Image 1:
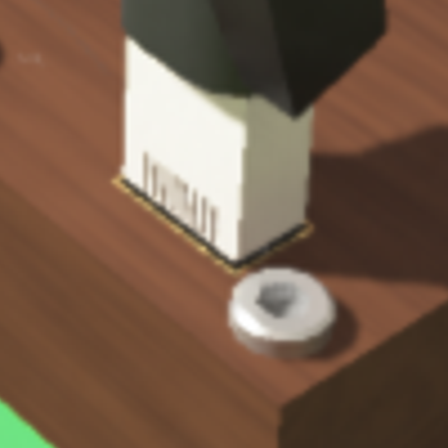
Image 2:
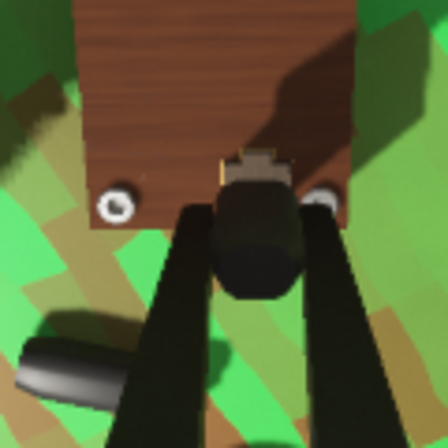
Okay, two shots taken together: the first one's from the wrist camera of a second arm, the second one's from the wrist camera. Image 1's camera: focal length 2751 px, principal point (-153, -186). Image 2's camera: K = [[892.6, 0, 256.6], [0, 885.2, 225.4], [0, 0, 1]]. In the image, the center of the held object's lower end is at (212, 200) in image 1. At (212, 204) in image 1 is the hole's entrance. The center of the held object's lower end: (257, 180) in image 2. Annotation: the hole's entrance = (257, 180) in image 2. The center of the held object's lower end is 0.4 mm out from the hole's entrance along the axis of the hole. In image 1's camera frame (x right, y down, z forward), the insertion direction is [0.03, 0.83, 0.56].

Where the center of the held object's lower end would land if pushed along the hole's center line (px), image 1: (212, 204)
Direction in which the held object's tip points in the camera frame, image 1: [0.03, 0.83, 0.56]
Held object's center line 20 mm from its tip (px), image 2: (257, 221)
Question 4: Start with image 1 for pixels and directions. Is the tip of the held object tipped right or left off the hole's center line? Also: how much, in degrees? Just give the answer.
0°
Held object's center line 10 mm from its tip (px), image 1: (218, 92)
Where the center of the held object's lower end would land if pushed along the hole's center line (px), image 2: (257, 180)
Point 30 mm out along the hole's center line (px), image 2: (257, 244)
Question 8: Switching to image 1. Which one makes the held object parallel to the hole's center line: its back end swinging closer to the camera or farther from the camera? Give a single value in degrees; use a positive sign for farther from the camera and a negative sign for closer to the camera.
0
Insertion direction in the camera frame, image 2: [0.00, -0.38, 0.93]
